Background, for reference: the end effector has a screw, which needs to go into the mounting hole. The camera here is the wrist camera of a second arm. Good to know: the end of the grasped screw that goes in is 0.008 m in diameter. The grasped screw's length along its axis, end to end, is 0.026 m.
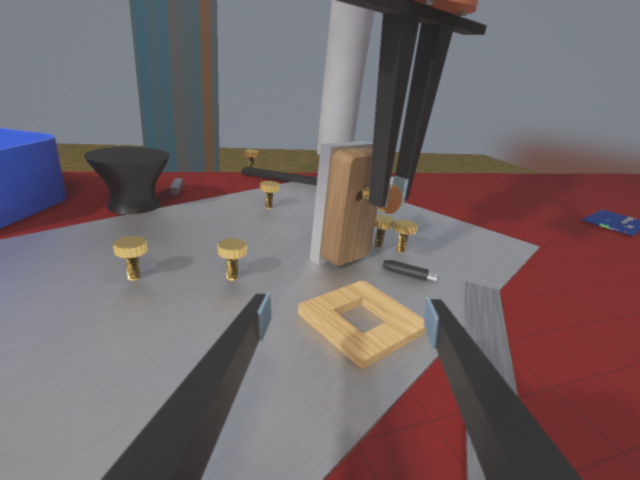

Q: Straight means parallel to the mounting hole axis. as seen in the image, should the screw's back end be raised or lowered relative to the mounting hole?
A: it should be lowered.

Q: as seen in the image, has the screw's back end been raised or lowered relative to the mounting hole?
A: it's been raised.

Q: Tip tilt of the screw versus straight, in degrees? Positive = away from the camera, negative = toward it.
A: +10°

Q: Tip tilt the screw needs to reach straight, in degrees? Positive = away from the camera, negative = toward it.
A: -10°

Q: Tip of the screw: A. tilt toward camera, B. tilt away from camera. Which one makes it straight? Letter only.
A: A

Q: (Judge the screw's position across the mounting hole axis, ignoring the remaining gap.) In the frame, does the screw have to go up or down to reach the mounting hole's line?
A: It has to go down in the frame.

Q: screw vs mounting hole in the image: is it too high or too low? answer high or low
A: high

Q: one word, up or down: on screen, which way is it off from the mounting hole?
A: up
